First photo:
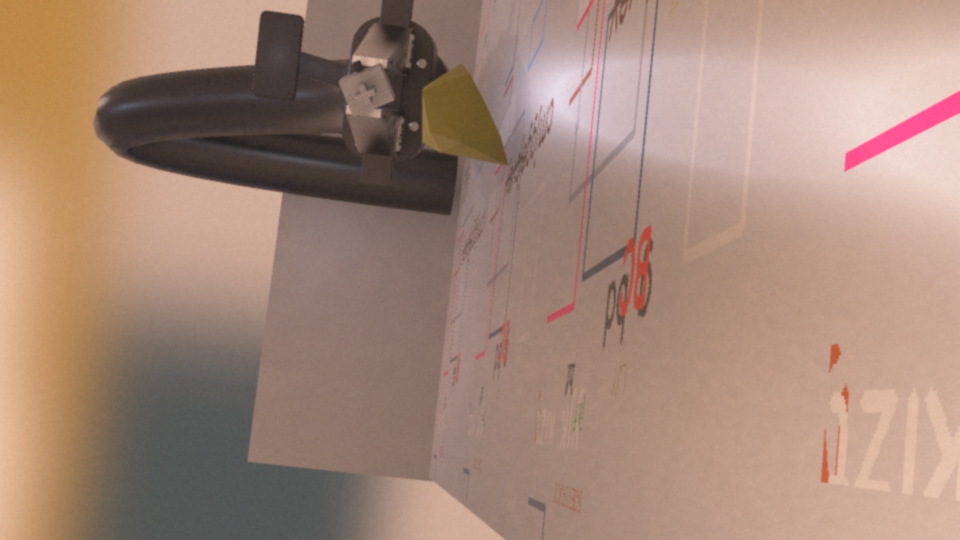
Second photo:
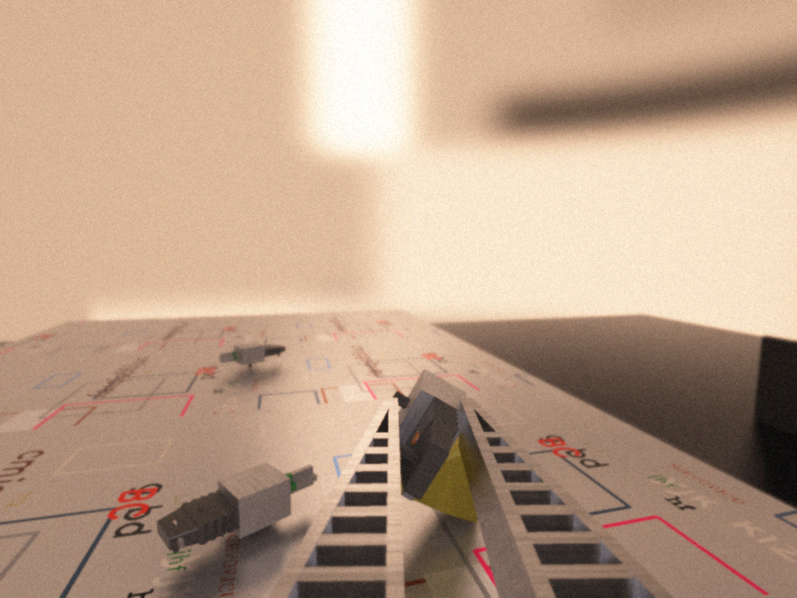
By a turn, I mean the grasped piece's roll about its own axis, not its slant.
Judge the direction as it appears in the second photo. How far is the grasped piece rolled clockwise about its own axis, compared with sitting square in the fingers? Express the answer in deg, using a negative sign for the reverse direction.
30
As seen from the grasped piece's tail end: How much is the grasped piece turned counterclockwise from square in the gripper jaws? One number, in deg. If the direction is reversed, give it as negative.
-30
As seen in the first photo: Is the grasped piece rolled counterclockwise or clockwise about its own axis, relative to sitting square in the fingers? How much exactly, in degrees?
Counterclockwise, 30°
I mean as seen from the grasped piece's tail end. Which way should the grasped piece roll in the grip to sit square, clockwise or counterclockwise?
Counterclockwise
